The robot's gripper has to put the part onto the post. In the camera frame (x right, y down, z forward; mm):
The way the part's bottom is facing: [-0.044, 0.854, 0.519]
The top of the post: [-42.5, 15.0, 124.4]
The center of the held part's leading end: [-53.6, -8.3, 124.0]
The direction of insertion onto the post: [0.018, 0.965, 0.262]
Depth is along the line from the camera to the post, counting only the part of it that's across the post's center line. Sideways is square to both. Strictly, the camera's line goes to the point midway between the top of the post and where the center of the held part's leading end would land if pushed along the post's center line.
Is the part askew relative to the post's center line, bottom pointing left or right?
right
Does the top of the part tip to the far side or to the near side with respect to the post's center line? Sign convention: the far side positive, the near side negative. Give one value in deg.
-16
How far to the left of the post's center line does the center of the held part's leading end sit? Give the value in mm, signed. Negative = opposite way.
7.8
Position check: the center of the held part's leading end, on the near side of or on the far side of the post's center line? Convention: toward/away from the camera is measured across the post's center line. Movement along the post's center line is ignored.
far side
